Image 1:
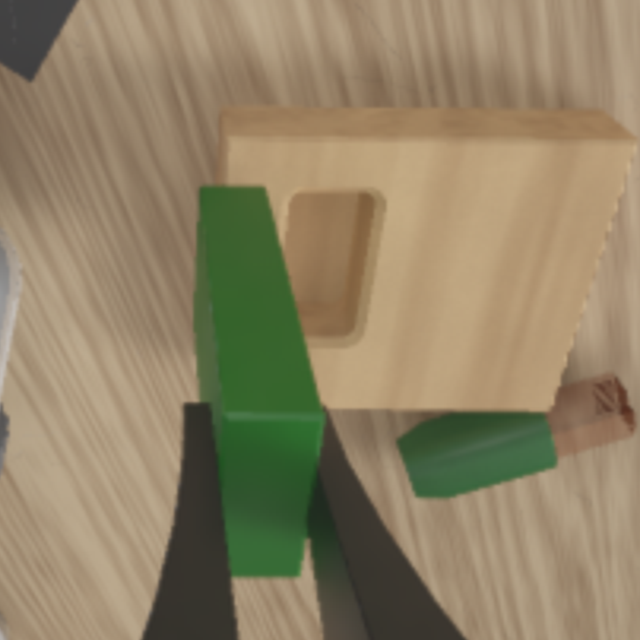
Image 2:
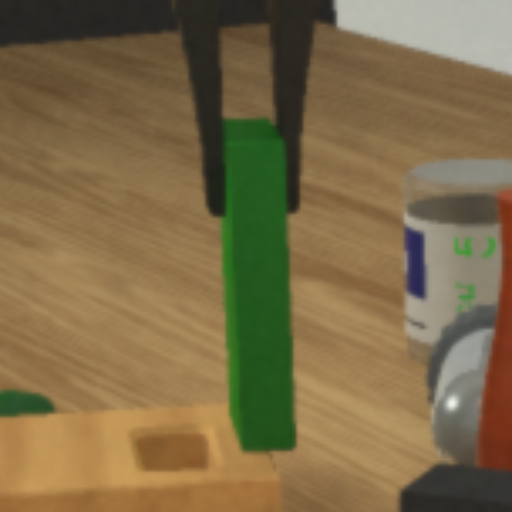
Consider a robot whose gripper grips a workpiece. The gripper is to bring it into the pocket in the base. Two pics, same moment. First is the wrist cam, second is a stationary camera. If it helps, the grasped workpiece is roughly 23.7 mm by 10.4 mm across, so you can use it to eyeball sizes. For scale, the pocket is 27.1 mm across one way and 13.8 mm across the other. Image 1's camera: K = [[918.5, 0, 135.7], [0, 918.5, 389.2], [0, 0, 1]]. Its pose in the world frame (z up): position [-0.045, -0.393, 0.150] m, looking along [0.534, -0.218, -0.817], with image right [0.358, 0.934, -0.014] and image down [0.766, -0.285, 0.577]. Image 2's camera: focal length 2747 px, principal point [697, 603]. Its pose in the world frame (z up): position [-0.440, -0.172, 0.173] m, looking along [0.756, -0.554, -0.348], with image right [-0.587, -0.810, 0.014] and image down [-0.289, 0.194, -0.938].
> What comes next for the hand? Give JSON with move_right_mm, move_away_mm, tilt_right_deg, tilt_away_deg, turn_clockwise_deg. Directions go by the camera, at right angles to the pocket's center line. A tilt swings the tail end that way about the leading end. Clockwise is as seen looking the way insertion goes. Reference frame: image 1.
{"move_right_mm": 14.4, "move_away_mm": 9.1, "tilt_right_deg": 0, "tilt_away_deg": 0, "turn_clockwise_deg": 0}

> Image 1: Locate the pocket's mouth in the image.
[324, 272]

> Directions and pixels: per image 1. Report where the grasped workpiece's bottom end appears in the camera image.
[227, 254]

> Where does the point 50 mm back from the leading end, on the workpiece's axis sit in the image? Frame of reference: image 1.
[256, 451]

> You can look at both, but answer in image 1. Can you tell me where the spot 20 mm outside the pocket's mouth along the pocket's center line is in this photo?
[345, 336]

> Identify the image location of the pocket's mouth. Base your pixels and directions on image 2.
[175, 447]

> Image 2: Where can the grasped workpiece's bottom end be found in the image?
[262, 434]

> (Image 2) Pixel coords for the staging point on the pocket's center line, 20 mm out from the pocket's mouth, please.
[170, 346]

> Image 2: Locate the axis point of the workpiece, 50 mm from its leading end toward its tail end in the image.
[251, 177]

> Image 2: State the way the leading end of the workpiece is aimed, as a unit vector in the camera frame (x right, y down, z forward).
[-0.01, 0.94, 0.35]

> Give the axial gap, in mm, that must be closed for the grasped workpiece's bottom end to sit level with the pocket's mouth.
3 mm

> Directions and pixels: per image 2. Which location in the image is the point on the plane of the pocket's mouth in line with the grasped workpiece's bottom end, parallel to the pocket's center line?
[263, 448]

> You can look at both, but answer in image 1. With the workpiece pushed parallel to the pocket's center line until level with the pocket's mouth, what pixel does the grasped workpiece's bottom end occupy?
[226, 246]
